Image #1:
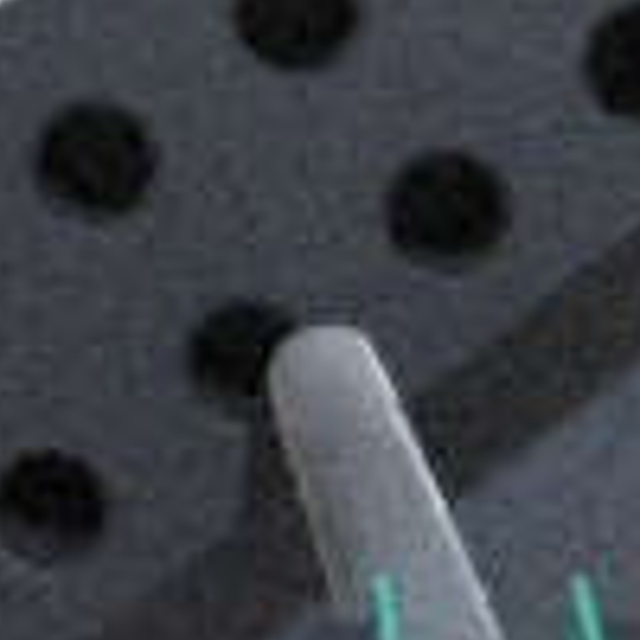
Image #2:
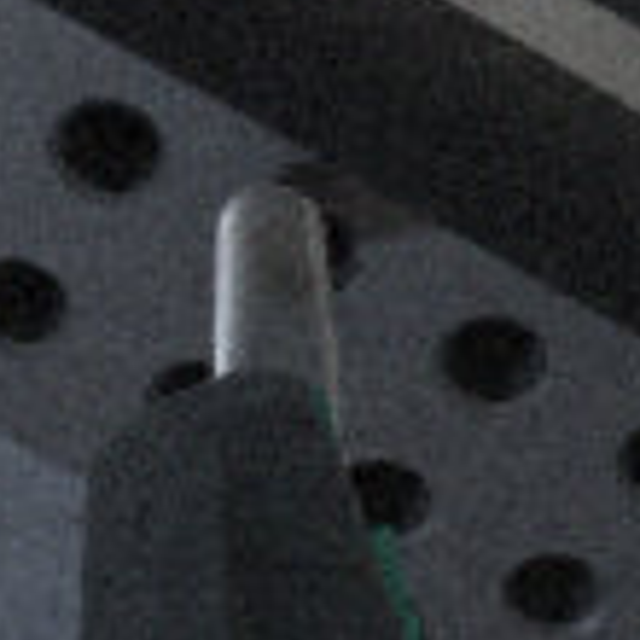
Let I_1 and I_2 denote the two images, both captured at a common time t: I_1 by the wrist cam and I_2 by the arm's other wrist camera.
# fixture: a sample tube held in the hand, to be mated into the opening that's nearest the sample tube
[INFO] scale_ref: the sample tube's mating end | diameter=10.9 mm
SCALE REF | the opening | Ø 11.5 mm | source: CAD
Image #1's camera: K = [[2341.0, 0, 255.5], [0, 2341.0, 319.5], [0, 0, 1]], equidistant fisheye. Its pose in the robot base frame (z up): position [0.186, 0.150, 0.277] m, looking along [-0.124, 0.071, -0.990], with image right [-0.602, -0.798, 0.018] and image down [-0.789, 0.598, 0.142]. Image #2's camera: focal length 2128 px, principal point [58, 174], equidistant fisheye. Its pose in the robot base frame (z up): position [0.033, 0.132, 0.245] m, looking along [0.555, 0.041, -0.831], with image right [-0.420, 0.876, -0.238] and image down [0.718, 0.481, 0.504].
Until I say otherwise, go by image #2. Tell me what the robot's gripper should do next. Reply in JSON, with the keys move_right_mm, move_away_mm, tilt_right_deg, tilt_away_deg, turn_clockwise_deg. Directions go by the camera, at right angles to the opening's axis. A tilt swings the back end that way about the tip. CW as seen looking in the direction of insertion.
{"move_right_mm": 4.4, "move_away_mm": 5.9, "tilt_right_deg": -7, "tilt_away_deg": 13, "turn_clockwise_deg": 0}
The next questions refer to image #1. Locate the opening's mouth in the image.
[245, 367]
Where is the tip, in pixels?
[323, 376]
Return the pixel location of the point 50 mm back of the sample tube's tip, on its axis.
[420, 631]
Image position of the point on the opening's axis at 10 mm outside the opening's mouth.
[246, 385]
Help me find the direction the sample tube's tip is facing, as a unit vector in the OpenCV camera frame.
[-0.12, -0.36, 0.92]
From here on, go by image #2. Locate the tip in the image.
[270, 230]
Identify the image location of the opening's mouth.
[305, 261]
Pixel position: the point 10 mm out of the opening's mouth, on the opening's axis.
[291, 312]
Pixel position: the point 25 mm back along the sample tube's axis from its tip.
[274, 327]
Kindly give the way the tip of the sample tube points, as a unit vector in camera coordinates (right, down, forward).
[0.08, -0.34, 0.94]
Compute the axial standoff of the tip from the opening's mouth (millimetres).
4.9 mm
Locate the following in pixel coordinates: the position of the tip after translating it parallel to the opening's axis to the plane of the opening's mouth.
[277, 205]
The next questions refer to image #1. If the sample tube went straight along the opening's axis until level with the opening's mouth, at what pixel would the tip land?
[321, 367]
